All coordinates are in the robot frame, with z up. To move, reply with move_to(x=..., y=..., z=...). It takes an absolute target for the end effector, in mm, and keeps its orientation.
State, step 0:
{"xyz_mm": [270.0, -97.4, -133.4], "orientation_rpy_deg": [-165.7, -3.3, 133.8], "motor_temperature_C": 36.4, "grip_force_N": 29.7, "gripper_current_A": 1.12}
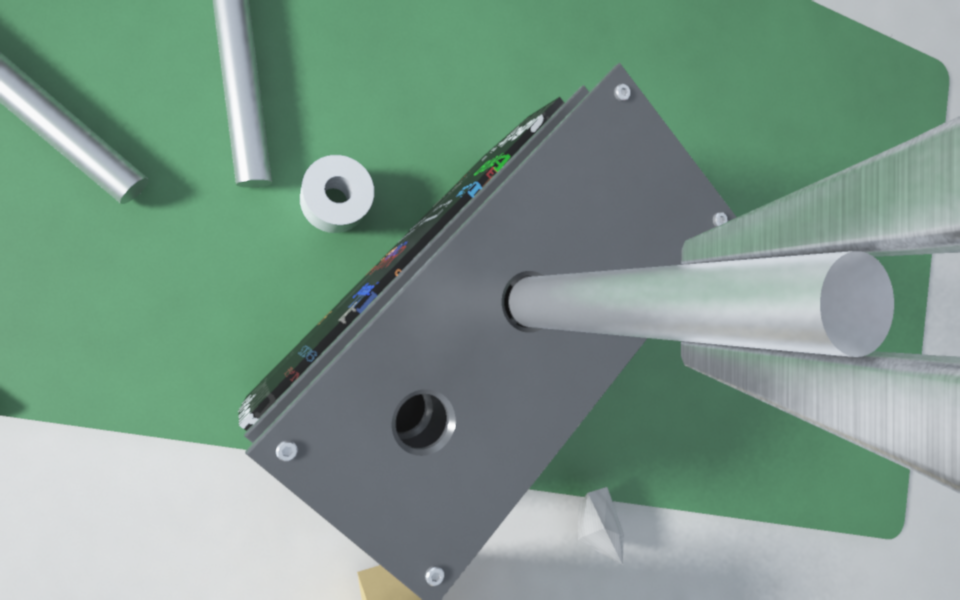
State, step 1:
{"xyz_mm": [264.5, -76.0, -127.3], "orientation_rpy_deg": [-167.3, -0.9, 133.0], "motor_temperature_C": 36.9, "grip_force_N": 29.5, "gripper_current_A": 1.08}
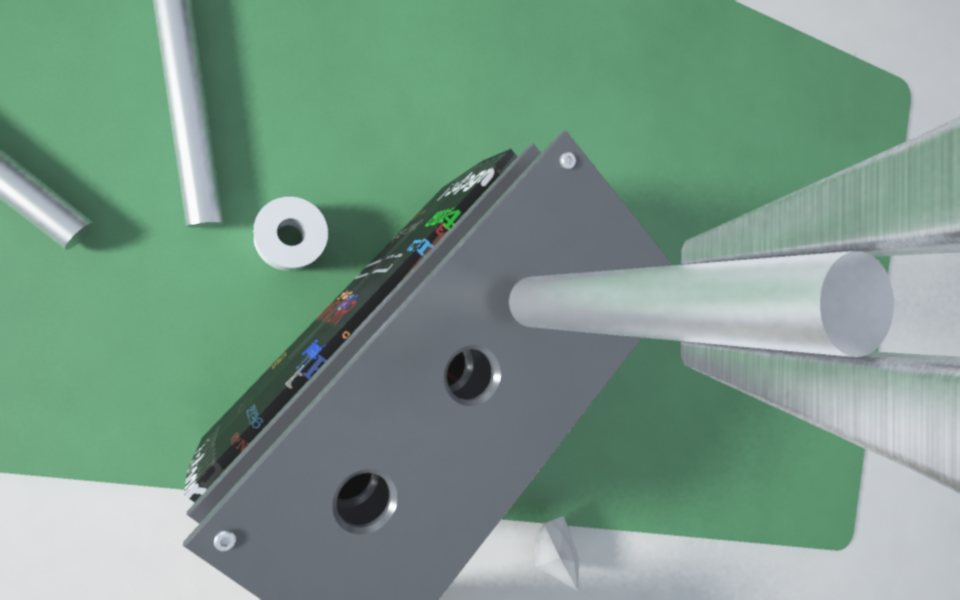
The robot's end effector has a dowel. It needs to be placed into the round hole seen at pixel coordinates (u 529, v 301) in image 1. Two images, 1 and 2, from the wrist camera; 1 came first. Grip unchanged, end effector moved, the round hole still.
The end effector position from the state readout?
[264.5, -76.0, -127.3]
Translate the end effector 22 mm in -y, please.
move_to(x=264.5, y=-98.0, z=-127.3)
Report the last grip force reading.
29.5 N
